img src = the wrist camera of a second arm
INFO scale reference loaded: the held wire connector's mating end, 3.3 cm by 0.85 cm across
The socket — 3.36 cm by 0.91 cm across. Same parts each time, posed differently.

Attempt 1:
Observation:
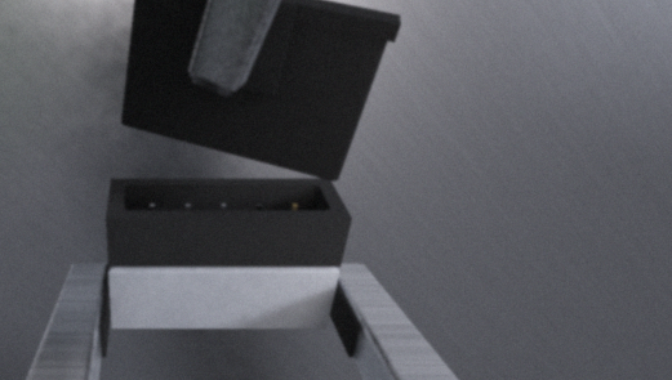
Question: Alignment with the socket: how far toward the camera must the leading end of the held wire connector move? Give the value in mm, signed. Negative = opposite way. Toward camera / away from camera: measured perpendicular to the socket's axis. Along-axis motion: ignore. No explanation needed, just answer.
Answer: -3.4
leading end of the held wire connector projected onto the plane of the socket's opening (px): (225, 207)

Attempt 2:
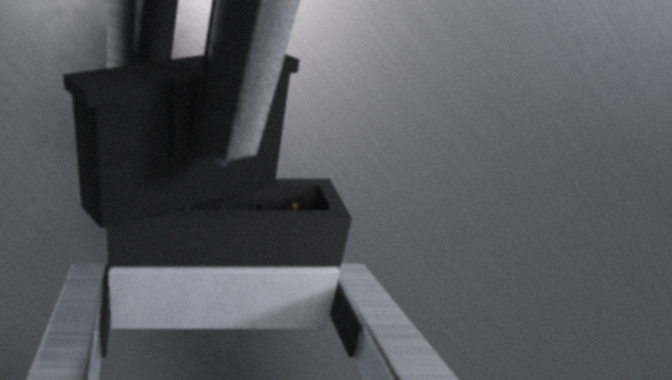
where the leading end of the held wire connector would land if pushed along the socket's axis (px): (181, 196)

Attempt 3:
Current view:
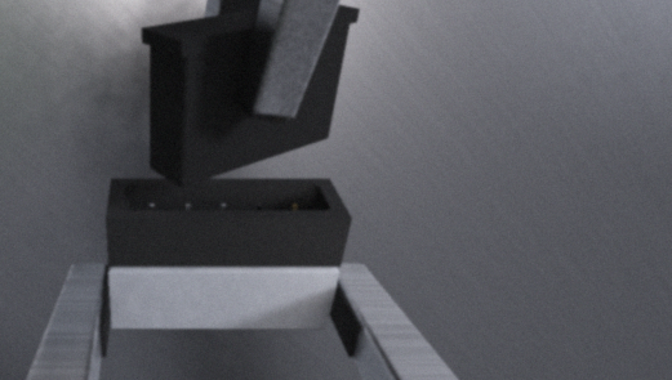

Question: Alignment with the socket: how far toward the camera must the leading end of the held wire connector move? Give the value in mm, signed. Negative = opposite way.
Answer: 4.5
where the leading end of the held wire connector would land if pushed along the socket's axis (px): (240, 185)

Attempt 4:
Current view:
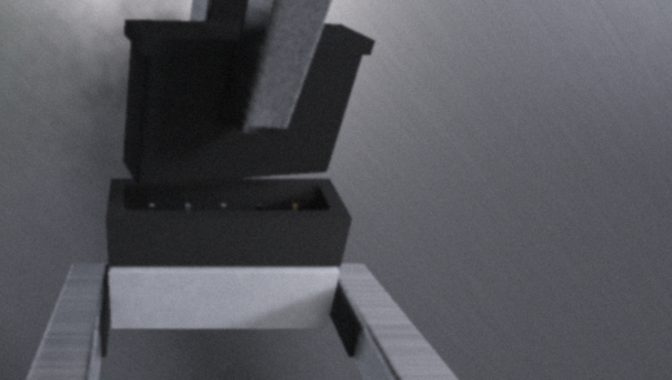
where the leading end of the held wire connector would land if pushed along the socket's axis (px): (224, 197)
